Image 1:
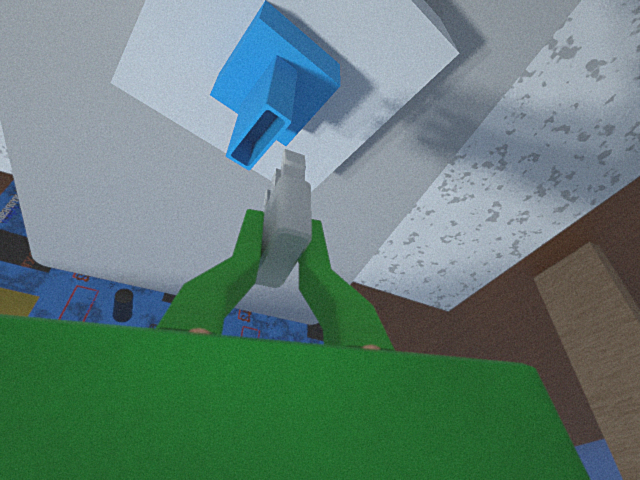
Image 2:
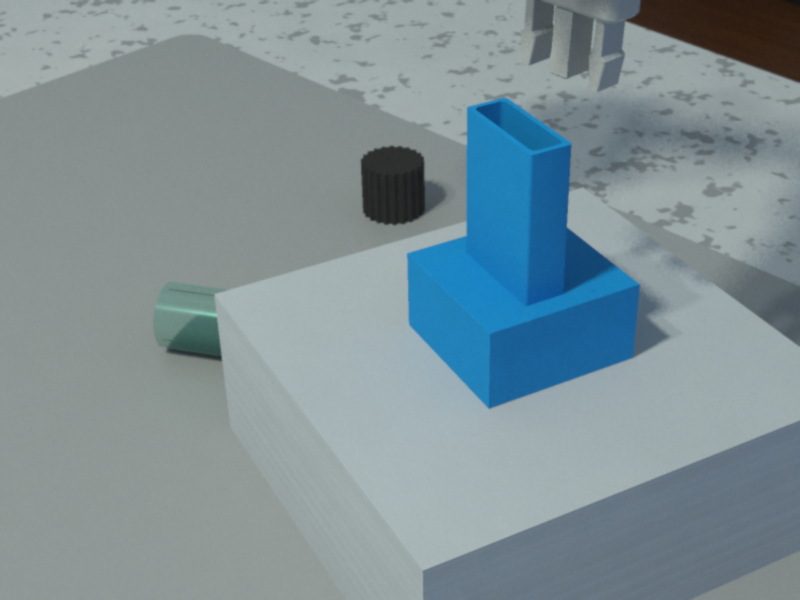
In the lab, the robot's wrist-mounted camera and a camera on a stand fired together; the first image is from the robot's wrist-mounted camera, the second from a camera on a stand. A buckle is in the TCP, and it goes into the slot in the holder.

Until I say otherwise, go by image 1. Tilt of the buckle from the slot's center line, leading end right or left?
Left
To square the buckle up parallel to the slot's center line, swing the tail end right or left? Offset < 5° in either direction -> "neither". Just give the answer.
neither
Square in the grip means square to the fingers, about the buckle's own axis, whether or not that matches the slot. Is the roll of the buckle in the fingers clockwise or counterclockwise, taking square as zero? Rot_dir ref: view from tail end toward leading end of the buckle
Clockwise
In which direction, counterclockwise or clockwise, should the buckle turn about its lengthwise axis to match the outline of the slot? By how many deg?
16° clockwise
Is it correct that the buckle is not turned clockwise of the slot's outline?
Yes
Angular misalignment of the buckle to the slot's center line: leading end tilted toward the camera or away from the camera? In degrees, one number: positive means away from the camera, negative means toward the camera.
-1
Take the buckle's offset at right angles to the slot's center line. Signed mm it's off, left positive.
-12 mm
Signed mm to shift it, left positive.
12 mm
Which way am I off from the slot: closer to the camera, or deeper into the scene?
Deeper into the scene.
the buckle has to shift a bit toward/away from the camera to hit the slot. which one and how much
toward, 6 mm
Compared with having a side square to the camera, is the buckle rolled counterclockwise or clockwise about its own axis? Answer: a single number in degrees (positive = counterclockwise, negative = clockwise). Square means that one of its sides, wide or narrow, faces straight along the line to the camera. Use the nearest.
-17
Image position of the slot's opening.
[257, 139]
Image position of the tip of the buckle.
[284, 175]
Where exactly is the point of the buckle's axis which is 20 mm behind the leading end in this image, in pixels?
[281, 214]
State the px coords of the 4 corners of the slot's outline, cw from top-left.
[266, 108], [286, 122], [248, 167], [229, 155]
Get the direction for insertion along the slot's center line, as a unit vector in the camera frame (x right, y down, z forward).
[0.02, -0.74, 0.67]
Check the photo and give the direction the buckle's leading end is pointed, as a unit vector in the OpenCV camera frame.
[-0.02, -0.76, 0.65]
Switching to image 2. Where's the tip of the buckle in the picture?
[569, 72]
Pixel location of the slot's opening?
[517, 125]
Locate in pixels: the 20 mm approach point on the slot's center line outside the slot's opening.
[520, 42]
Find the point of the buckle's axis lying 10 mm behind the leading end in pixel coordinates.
[573, 30]
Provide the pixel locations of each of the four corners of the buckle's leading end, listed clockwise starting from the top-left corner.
[520, 62], [542, 54], [618, 83], [596, 92]
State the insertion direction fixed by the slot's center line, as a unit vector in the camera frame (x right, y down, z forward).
[0.02, 0.83, 0.55]
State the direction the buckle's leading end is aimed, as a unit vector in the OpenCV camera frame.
[-0.02, 0.84, 0.54]
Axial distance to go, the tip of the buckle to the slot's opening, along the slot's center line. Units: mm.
10 mm
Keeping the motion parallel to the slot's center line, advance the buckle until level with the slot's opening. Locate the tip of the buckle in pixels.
[566, 112]
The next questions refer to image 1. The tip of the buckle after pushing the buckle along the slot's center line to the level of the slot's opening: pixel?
[286, 159]
